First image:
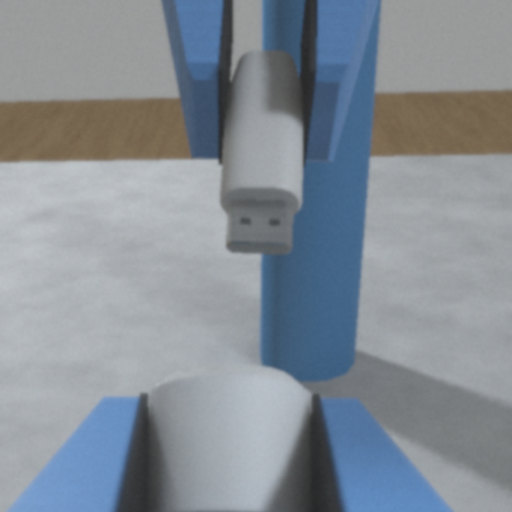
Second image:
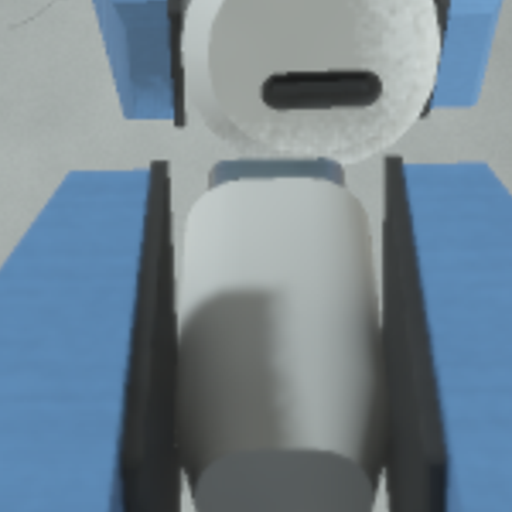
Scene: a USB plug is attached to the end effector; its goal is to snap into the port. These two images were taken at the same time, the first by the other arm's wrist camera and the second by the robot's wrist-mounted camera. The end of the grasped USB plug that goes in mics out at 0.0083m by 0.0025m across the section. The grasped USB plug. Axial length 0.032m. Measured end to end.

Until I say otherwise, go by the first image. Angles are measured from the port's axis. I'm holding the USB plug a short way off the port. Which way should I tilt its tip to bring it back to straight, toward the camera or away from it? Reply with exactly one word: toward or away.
away
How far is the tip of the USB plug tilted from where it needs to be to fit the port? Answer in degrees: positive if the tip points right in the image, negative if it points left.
-3°
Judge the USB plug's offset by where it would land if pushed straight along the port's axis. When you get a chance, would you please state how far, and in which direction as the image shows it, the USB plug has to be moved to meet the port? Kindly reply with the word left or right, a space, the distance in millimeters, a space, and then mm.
left 4 mm
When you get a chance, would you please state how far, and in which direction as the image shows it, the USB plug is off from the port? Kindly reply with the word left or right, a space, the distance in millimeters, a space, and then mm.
right 4 mm
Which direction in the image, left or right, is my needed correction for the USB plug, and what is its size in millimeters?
Left, 4 mm
